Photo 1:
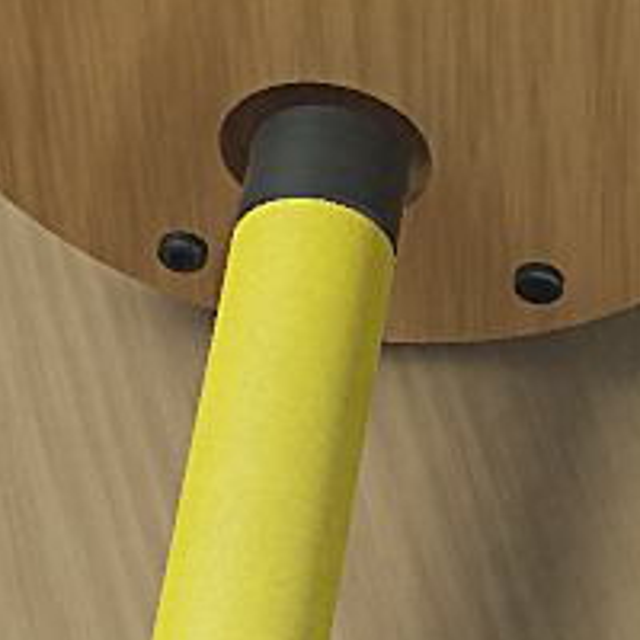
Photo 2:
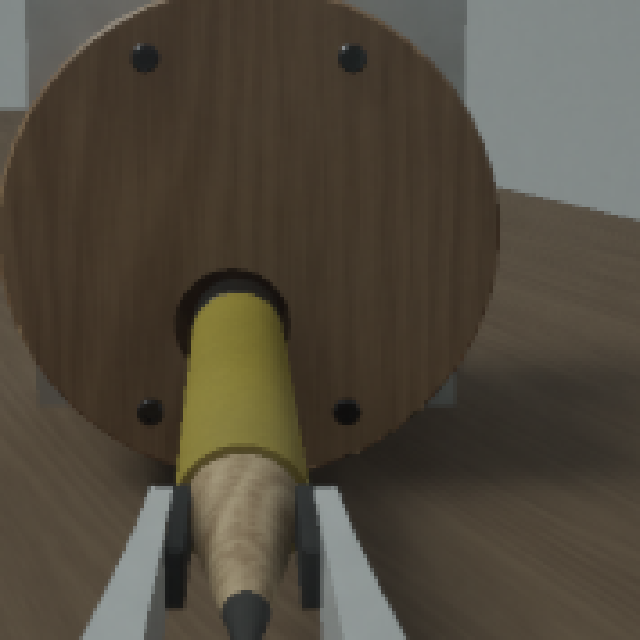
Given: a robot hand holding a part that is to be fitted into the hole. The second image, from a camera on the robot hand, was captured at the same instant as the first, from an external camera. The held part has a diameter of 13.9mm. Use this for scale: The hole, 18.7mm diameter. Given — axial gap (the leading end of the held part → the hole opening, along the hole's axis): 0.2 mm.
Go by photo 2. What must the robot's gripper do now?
It's lined up and straight, so push it straight in.
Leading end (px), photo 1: (332, 149)
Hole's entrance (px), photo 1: (325, 154)
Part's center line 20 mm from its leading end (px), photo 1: (299, 330)
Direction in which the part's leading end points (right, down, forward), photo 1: [0.11, -0.77, 0.62]
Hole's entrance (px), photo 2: (232, 325)
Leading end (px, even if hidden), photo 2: (237, 319)
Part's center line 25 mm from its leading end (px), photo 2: (238, 359)
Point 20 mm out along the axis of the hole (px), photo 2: (232, 356)
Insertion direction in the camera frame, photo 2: [-0.01, -0.28, 0.96]
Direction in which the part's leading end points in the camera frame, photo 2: [-0.01, -0.29, 0.96]
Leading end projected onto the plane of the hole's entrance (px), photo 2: (237, 319)
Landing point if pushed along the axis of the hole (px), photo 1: (333, 147)

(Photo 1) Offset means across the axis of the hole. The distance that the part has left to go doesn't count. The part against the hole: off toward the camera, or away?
toward the camera

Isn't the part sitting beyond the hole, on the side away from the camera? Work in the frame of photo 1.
No
